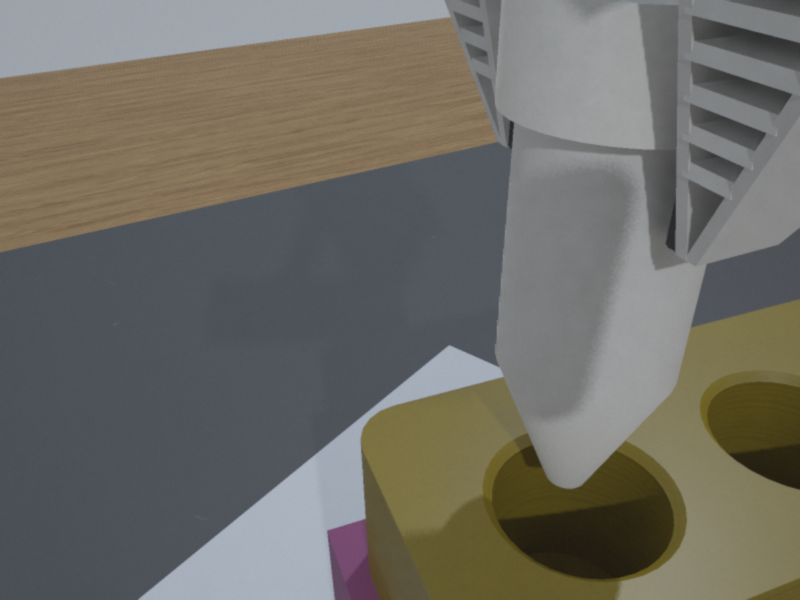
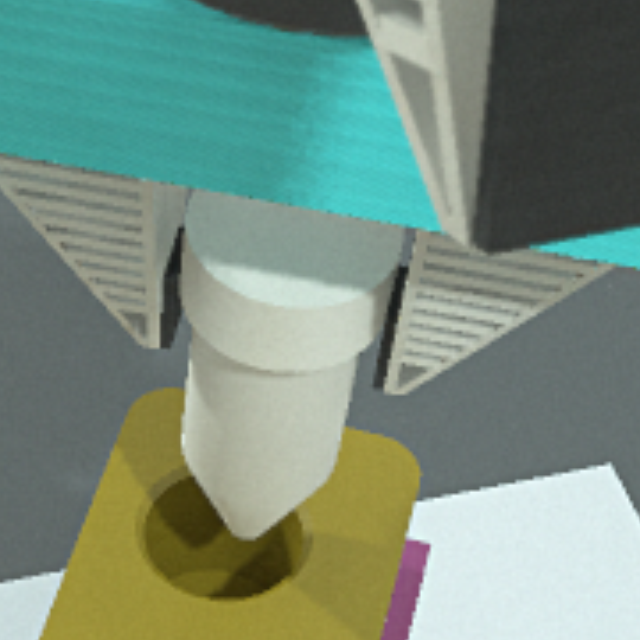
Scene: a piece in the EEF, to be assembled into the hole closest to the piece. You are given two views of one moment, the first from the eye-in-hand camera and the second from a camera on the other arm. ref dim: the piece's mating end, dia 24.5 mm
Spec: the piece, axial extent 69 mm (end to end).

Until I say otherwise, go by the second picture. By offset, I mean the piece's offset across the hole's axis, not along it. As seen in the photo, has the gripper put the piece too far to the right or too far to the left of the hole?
It has put it too far to the right.

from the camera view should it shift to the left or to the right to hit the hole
to the left

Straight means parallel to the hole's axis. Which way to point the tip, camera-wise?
Toward the camera.

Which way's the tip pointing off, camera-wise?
Away from the camera.

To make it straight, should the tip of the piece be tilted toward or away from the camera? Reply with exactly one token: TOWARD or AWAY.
TOWARD
